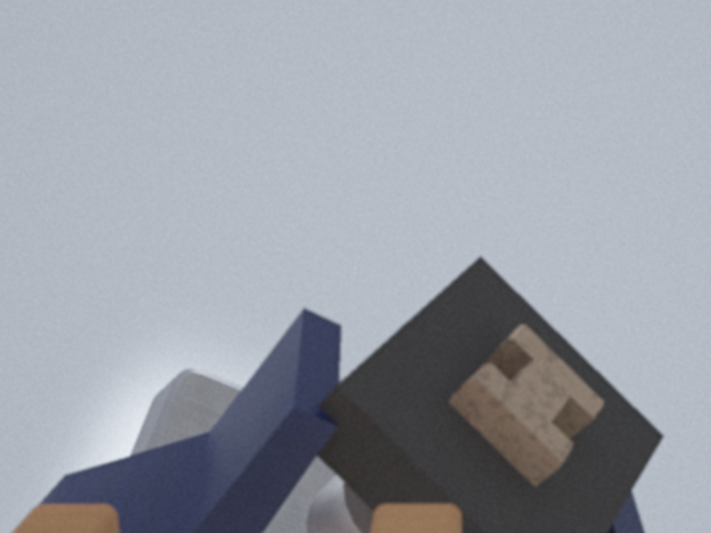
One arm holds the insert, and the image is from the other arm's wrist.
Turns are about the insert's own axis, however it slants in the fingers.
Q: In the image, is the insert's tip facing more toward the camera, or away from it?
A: Toward
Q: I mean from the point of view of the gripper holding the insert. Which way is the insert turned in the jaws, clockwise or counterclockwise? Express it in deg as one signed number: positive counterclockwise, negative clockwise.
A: 27
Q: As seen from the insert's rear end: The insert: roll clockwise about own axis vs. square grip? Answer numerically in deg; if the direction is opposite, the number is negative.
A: -27
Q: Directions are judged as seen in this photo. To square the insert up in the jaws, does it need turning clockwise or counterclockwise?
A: Counterclockwise
